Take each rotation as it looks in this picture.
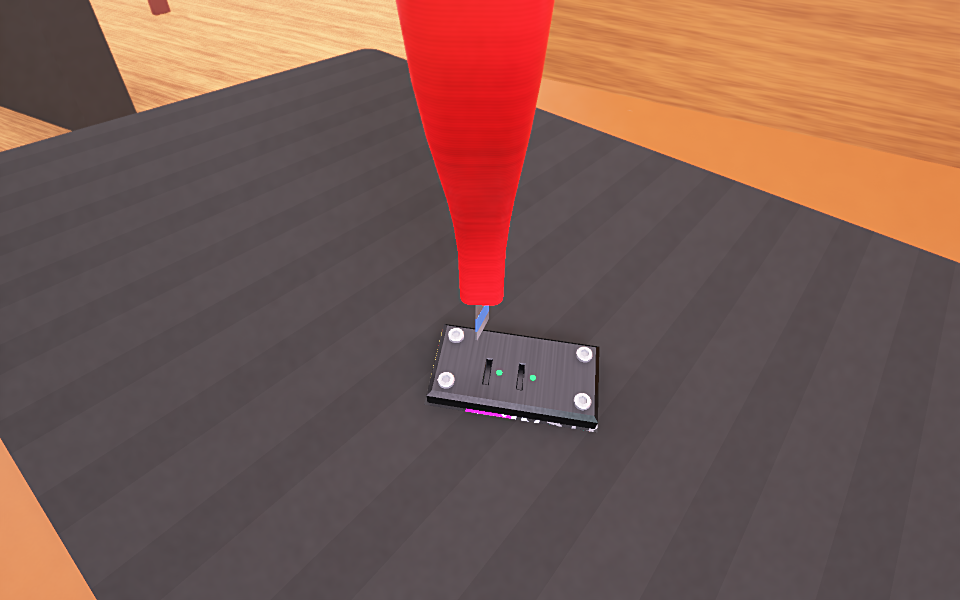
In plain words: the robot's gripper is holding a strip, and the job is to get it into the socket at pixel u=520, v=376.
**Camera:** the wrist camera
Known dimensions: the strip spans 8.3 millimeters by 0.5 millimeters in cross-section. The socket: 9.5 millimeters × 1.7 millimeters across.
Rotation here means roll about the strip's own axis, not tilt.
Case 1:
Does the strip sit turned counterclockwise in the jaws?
No
